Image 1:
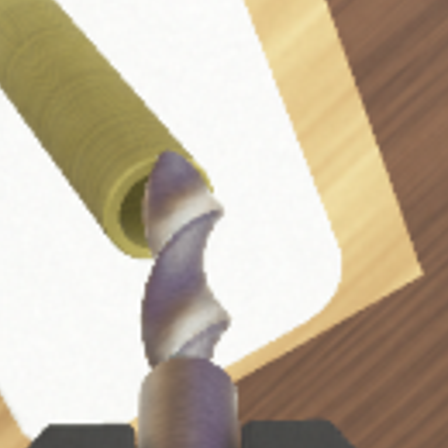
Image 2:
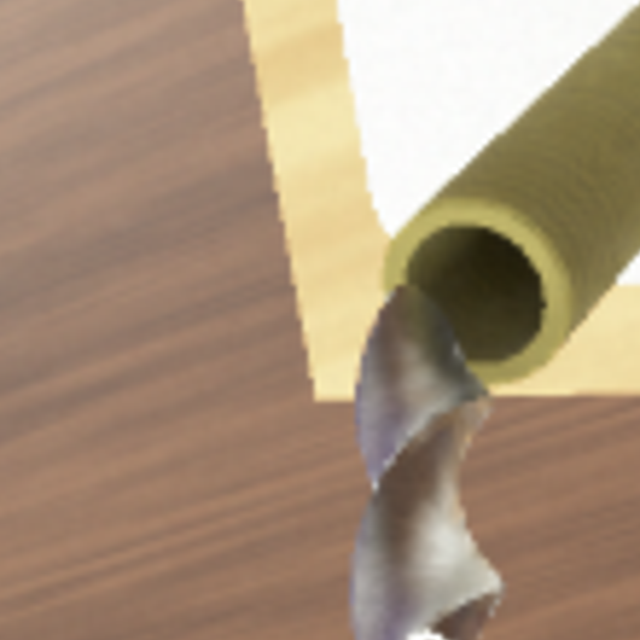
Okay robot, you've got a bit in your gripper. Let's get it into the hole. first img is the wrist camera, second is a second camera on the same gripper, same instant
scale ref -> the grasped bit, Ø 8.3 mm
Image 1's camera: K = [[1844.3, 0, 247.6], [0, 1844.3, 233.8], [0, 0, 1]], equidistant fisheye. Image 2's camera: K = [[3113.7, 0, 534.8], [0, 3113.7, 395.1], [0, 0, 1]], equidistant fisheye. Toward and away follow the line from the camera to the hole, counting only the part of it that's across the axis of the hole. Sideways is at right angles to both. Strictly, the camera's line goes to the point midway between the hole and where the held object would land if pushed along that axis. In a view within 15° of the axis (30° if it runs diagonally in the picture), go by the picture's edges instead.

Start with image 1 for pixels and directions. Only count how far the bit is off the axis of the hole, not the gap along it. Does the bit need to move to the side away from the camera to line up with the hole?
Yes

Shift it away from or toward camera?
Away

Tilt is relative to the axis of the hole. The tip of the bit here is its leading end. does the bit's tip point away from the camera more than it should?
yes

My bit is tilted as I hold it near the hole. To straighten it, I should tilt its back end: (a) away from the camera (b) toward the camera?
a

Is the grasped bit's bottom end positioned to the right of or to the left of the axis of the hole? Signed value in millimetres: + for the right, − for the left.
3.7

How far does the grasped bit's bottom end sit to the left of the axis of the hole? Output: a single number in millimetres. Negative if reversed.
-3.7

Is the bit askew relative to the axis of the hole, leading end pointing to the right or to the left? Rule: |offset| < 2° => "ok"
right

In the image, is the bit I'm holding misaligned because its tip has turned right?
Yes
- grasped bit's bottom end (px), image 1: [184, 181]
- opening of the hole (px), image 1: [160, 209]
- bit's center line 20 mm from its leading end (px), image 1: [185, 279]
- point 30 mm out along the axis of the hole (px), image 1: [278, 357]
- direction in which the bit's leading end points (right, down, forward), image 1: [-0.04, -0.48, 0.88]
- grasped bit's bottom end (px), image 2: [424, 340]
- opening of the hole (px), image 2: [474, 294]
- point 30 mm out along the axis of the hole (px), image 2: [284, 496]
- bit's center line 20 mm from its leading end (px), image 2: [426, 507]
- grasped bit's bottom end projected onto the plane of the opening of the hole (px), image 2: [430, 333]
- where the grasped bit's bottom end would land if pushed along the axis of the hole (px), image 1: [180, 176]

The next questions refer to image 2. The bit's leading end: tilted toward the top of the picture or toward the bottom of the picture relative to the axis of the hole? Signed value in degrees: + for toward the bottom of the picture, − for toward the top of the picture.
-5

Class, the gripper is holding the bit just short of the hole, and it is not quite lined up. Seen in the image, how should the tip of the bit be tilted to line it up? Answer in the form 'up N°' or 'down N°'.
down 5°
